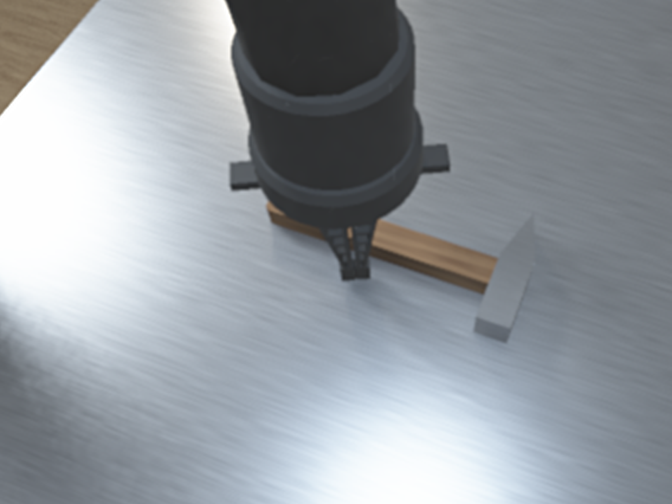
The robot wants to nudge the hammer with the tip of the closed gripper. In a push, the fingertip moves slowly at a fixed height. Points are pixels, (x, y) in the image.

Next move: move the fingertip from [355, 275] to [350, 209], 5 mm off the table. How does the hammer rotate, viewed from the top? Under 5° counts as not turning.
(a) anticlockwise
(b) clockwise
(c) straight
b
